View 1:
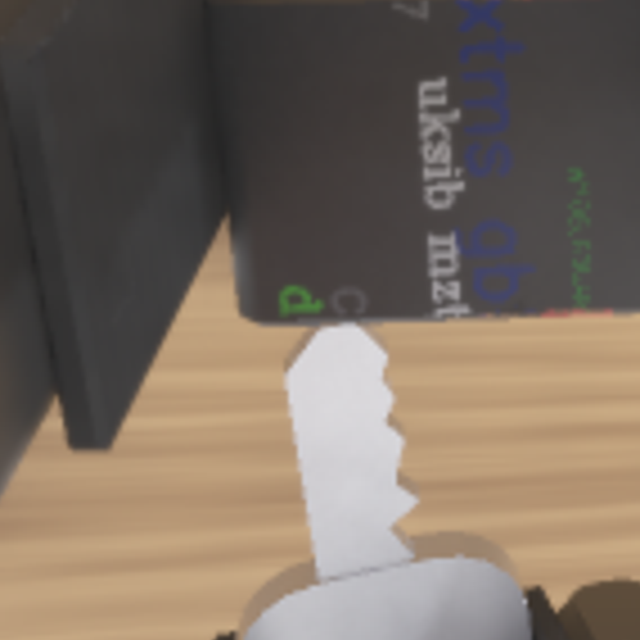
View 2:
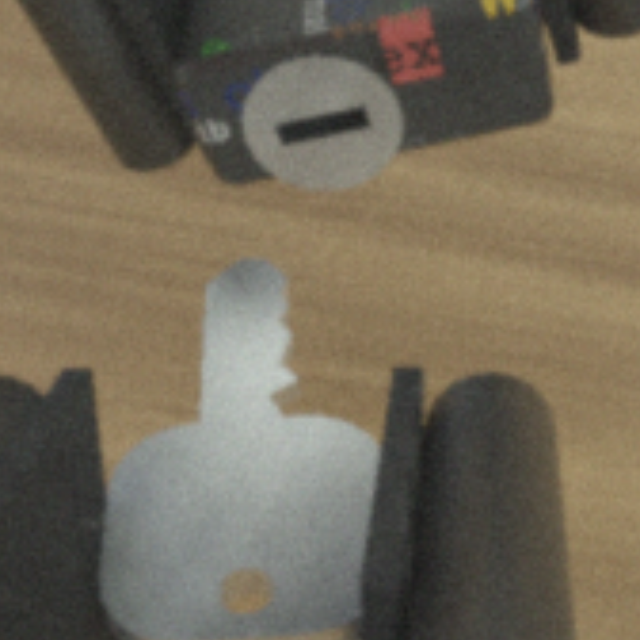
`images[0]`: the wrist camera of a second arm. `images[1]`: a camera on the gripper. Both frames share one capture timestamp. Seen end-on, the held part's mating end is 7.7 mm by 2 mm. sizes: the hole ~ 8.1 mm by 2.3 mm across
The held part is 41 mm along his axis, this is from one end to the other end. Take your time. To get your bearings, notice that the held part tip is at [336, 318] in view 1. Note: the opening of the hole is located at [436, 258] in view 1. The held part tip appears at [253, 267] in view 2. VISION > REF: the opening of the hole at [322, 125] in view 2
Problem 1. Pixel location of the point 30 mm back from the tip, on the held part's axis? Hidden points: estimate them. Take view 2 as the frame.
[249, 533]
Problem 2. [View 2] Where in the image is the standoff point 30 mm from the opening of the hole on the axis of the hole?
[310, 372]
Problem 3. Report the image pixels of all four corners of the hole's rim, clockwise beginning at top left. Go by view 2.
[273, 124], [364, 104], [371, 127], [281, 146]
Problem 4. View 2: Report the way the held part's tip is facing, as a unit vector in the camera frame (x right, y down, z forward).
[-0.06, -0.74, 0.67]
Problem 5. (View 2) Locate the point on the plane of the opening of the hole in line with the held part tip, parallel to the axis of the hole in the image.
[259, 206]
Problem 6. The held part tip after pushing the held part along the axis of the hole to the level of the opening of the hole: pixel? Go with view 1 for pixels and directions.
[326, 208]
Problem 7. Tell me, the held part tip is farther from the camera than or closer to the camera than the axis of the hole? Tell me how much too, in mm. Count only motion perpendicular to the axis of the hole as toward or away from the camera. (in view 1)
Farther, 8 mm
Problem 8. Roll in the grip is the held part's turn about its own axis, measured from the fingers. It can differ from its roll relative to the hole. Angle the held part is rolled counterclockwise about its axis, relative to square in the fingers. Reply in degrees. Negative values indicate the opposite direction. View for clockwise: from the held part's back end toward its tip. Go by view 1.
0
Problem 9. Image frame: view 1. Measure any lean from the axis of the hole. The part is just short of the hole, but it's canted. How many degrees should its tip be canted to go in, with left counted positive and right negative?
-3°
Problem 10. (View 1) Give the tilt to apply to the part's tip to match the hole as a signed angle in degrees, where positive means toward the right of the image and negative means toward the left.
+3°
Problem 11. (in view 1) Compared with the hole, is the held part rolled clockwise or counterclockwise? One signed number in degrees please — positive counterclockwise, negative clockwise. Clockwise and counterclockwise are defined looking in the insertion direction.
-12
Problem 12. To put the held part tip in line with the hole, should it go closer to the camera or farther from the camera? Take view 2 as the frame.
Closer
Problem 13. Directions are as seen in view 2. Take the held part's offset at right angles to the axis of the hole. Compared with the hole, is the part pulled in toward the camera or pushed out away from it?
Pushed out
